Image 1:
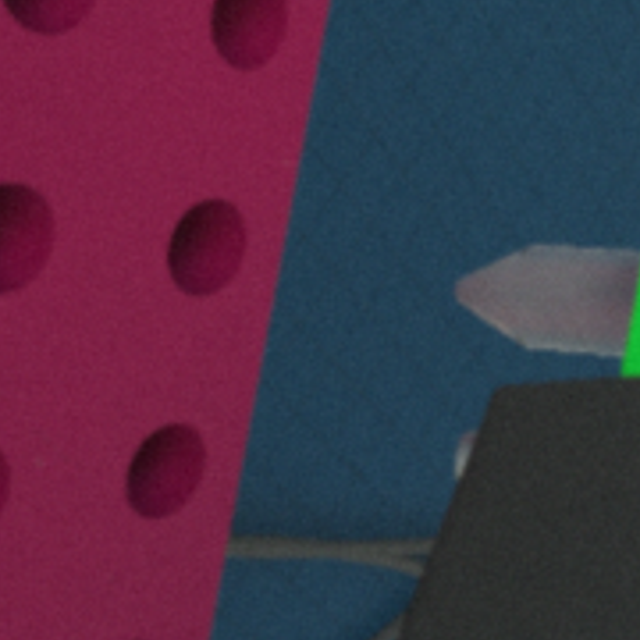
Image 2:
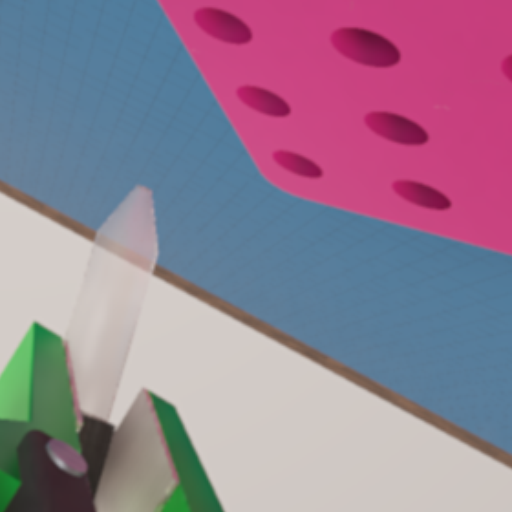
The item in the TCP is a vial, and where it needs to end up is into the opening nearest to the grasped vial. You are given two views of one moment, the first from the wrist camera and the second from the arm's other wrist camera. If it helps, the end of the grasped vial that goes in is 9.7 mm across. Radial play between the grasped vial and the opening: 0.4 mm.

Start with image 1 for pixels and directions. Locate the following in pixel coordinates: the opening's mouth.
(208, 247)

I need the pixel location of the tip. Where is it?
(464, 290)

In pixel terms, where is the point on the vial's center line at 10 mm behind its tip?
(546, 297)

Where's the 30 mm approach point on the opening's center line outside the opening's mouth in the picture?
(438, 314)

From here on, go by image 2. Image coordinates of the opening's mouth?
(222, 26)

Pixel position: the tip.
(143, 188)

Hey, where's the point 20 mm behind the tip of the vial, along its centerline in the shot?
(105, 313)

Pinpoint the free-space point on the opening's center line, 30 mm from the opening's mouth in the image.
(151, 179)

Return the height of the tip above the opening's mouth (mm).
31

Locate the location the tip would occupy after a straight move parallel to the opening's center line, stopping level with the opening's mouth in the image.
(216, 33)

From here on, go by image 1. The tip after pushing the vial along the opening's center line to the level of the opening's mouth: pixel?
(227, 224)

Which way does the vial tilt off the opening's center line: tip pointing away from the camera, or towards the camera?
away

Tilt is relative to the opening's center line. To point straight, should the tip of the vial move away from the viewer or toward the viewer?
toward

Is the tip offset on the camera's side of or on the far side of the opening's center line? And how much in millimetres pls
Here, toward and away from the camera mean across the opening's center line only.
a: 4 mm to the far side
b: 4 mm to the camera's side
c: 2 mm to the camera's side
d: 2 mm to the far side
d
